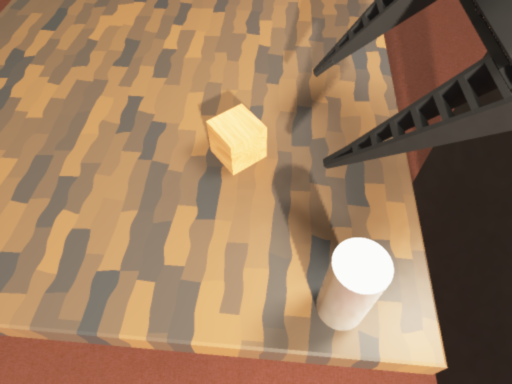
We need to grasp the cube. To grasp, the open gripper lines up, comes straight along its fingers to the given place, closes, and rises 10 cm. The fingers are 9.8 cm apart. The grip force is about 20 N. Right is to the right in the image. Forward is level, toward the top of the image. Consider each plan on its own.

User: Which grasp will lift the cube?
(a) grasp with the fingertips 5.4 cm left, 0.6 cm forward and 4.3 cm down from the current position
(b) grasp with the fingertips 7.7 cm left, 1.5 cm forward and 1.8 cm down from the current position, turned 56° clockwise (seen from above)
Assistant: (b)

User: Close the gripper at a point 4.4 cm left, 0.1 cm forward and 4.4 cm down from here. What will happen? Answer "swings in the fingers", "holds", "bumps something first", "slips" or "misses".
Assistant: slips

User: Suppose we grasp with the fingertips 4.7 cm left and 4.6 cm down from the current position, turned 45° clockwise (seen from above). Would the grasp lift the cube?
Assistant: No

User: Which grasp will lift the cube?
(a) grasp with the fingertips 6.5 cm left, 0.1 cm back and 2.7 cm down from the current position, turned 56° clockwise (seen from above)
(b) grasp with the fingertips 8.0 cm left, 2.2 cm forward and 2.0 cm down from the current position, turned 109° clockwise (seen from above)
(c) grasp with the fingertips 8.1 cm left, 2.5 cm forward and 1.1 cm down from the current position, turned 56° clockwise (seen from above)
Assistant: (a)

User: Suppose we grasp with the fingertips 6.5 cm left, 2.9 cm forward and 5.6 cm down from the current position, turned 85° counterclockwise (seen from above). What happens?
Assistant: A finger hits the table on the way in.

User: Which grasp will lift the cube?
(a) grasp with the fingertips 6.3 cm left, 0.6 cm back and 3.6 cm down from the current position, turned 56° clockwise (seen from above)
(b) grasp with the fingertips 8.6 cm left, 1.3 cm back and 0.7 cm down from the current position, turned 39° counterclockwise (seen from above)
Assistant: (a)

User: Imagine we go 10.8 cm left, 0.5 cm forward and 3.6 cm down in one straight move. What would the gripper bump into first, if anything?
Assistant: Nothing
